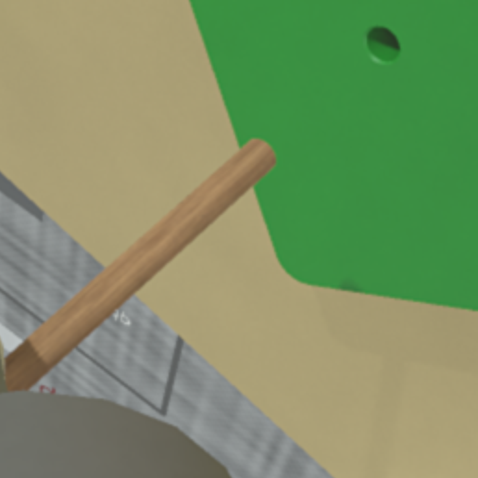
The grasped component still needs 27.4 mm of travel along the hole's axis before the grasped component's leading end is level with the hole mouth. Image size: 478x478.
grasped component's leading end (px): [261, 154]
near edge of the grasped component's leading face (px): [270, 146]
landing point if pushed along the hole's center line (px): [382, 45]
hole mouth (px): [381, 45]
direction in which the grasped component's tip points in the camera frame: [0.67, -0.62, 0.41]
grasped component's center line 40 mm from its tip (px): [48, 345]

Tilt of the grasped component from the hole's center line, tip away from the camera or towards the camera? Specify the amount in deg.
0°
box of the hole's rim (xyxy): [365, 27, 398, 62]
